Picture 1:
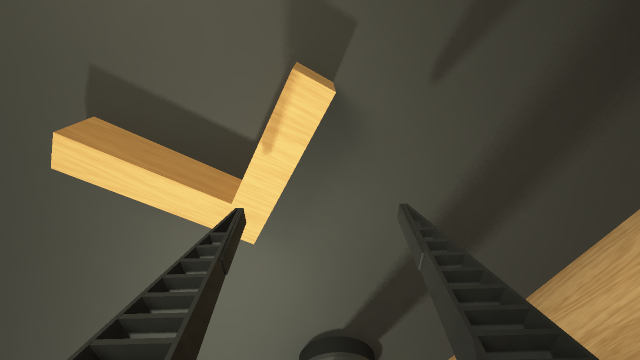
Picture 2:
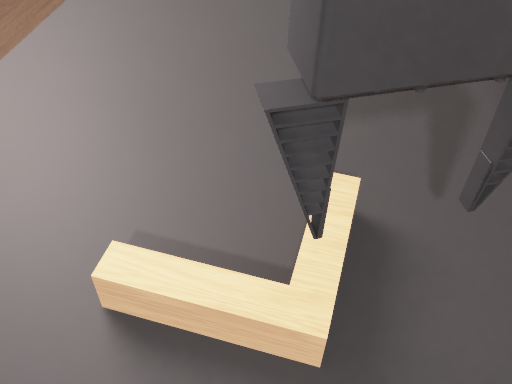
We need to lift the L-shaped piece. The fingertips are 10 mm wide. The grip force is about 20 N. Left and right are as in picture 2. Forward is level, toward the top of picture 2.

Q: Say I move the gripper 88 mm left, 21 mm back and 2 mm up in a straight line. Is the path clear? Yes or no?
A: Yes
